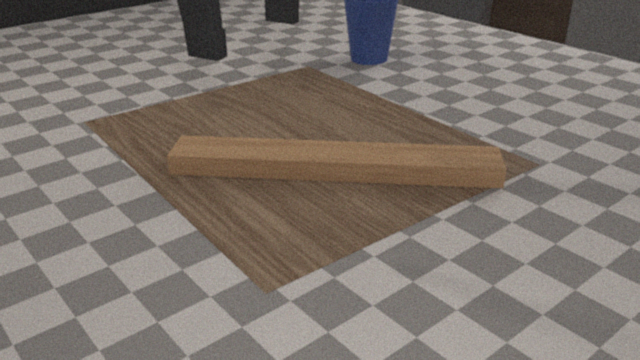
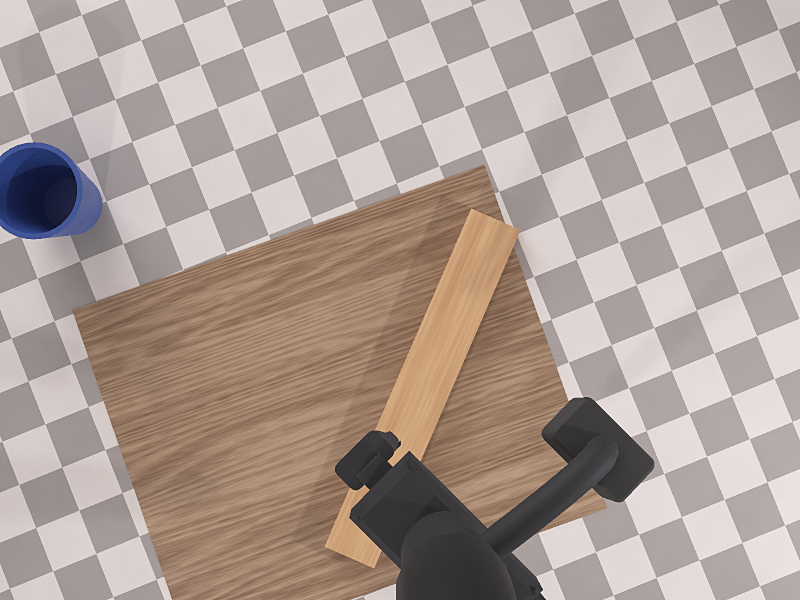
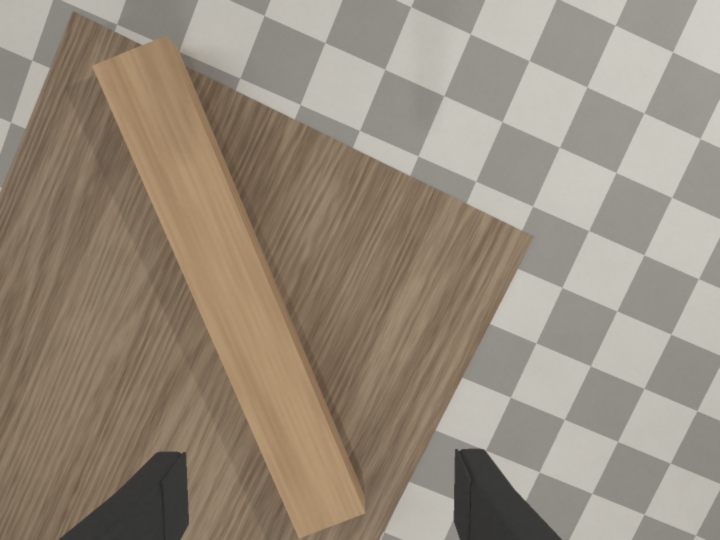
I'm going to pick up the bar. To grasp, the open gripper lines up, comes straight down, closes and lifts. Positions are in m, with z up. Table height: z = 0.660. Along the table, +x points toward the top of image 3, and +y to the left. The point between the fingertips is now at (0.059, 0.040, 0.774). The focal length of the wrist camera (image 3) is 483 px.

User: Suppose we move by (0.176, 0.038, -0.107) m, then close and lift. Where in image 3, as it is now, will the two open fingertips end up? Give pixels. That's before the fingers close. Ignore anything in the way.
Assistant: (169, 25) and (337, 25)

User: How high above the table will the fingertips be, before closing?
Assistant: 0.007 m

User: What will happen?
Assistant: A finger hits the bar on the way in.

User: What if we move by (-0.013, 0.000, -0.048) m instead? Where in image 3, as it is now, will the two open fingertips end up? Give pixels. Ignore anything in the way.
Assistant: (229, 452) and (428, 450)

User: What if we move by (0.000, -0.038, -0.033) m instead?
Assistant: (319, 438) and (536, 436)

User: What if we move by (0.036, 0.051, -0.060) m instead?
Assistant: (111, 329) and (307, 328)

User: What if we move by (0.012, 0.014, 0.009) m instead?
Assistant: (128, 465) and (414, 462)

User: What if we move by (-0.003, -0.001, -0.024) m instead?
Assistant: (213, 457) and (442, 455)

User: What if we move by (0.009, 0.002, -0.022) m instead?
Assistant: (202, 428) and (435, 426)

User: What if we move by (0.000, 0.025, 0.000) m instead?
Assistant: (106, 488) and (373, 485)
